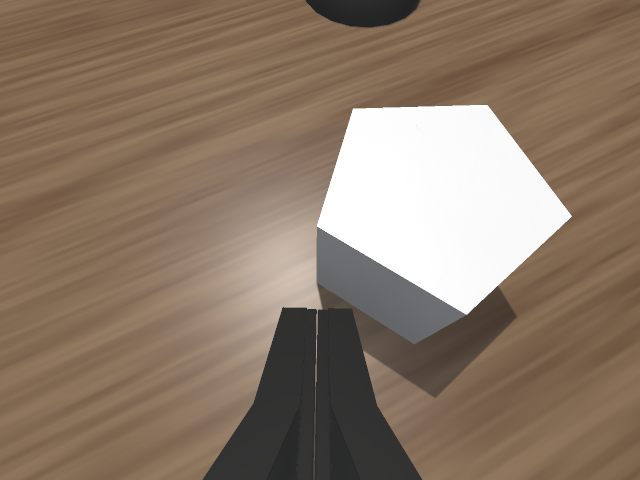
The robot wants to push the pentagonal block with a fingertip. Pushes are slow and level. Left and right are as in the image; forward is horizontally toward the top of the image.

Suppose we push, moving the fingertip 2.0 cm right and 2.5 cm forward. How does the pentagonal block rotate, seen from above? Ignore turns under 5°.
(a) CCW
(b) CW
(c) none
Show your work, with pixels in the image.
The push goes from (316, 346) to (396, 244).
In the image, it goes mostly up.
The center of mass is at (415, 225). Projected to the push's height, it's at (425, 208).
The push's line passes through the center of mass.
Pushing up, through the center of mass, slides it with almost no turn.
Answer: c
